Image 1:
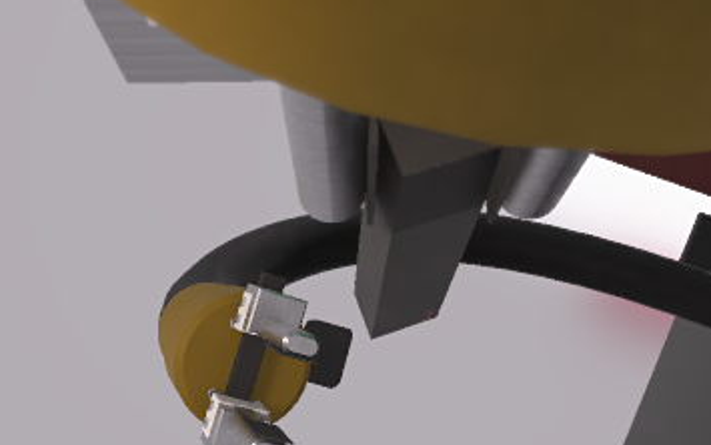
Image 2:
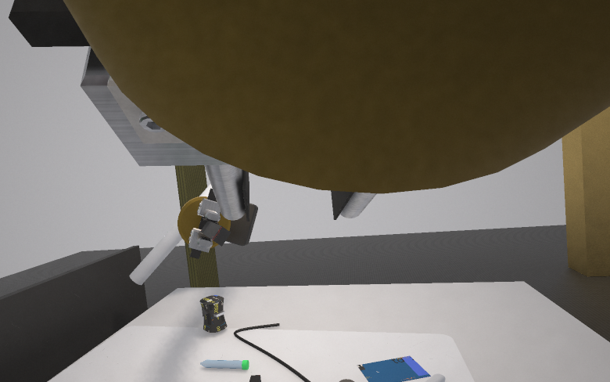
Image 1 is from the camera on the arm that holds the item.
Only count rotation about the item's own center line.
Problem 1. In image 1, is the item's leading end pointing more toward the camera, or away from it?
Away
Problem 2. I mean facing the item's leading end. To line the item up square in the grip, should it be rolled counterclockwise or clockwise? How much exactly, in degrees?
18° counterclockwise
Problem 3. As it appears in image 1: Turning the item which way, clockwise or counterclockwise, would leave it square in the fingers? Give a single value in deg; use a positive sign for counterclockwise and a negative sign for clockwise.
-18
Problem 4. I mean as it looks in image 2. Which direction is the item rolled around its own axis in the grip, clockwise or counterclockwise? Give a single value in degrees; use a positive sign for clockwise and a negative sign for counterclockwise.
18
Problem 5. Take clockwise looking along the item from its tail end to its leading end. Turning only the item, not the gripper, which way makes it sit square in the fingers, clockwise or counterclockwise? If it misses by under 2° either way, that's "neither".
Clockwise
